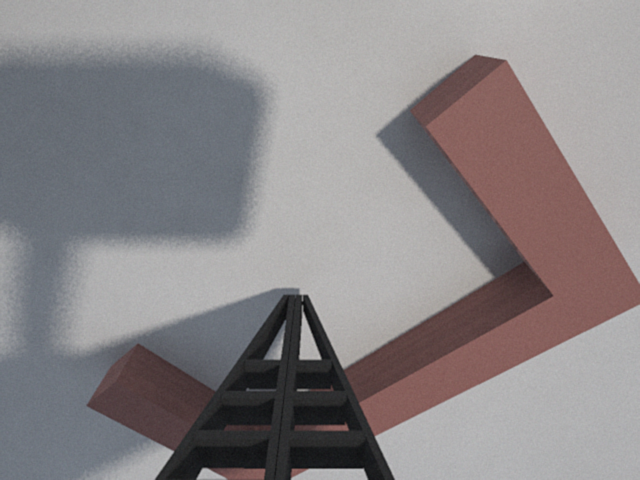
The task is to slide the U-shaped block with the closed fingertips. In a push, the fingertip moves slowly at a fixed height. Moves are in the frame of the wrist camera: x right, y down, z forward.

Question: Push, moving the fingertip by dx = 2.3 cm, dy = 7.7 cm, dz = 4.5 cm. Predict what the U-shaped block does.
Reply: It slides, and turns counterclockwise by about 25° (seen from above).

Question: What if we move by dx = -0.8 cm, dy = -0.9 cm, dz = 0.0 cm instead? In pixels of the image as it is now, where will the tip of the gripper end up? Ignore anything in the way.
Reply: (265, 268)

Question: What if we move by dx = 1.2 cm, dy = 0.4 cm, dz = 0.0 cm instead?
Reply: (341, 317)

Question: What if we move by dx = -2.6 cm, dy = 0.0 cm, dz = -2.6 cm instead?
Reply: (154, 326)
